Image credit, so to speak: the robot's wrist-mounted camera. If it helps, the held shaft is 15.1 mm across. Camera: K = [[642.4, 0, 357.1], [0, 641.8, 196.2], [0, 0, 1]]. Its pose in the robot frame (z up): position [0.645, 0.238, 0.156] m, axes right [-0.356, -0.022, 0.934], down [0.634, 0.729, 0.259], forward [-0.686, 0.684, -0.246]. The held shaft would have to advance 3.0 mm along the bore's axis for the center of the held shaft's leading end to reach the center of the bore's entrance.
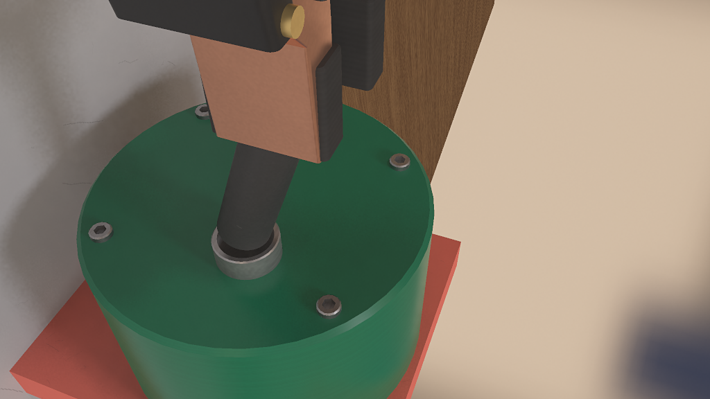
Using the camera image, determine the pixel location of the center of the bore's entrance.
[245, 235]
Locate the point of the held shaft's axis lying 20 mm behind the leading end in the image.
[257, 187]
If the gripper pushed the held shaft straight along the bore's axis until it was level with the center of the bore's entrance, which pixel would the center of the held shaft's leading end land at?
[244, 236]
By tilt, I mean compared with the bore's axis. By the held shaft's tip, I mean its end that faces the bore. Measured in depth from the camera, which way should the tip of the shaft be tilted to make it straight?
Toward the camera
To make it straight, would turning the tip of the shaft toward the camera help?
Yes
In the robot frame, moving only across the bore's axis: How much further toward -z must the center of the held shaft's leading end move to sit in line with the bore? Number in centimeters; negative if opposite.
0.00
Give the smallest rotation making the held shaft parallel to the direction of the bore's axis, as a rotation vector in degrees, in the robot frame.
[19, 1, 1]
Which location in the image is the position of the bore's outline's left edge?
[216, 241]
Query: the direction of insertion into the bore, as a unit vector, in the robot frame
[-0.06, 1.00, 0.00]
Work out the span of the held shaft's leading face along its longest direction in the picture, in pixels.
44
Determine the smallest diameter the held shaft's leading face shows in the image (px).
36
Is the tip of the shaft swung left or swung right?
It's swung left.
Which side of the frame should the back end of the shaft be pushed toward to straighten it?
Left
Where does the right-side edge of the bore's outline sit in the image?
[273, 229]
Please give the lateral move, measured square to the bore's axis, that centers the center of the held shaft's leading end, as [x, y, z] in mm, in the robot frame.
[-0.4, 0.0, 0.0]
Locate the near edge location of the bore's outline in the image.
[249, 257]
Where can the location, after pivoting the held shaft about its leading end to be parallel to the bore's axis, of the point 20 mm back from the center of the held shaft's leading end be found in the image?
[233, 178]
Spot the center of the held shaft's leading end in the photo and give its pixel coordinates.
[243, 229]
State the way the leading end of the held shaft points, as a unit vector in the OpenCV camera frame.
[-0.31, 0.58, 0.76]
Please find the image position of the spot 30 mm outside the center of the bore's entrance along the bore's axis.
[230, 157]
